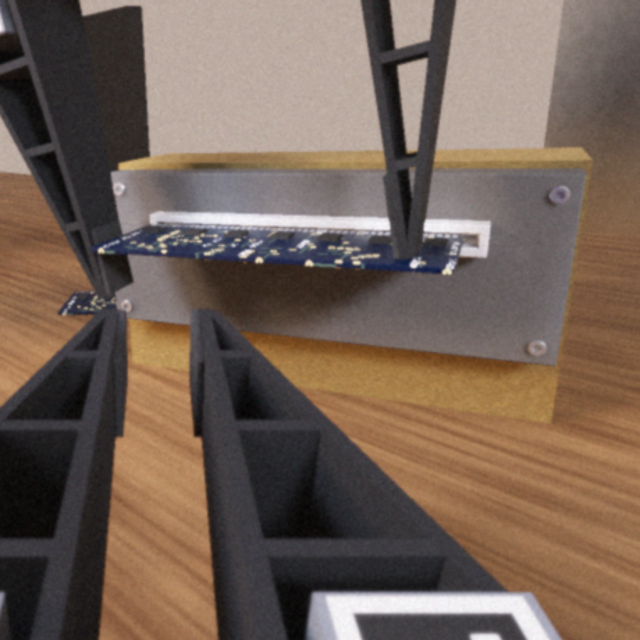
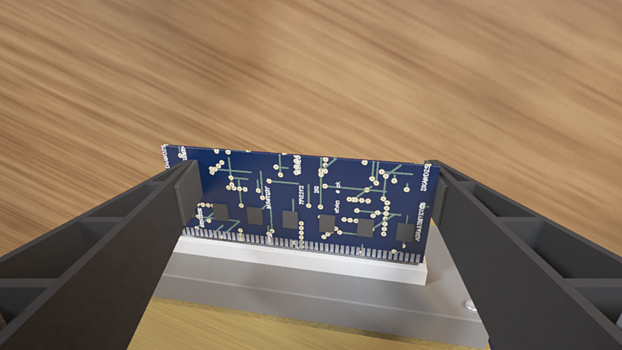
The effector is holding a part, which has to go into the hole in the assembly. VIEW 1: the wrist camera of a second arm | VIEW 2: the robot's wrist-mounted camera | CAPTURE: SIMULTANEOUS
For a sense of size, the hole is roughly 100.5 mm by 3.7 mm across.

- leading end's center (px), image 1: (292, 230)
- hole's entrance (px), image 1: (299, 234)
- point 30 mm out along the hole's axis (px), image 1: (269, 255)
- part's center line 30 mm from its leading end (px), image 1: (261, 251)
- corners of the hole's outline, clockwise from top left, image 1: (157, 223), (475, 235), (474, 248), (158, 233)
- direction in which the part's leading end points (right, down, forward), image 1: [0.45, -0.32, 0.83]
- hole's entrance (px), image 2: (289, 245)
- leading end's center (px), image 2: (294, 246)
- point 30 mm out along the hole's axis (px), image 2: (287, 179)
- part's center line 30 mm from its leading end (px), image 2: (292, 179)
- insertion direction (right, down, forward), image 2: [0.00, 0.90, 0.44]
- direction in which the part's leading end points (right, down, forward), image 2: [0.00, 0.90, 0.44]
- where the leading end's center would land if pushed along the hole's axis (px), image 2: (294, 248)
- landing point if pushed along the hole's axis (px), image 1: (293, 230)

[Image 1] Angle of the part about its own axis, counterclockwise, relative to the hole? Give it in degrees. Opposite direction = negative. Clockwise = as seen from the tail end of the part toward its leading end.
0

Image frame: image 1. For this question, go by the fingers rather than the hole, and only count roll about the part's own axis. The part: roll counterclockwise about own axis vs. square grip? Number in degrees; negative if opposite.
-11

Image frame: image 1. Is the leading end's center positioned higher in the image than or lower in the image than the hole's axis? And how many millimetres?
higher, 1 mm

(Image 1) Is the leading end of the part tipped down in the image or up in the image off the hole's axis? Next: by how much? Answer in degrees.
0°
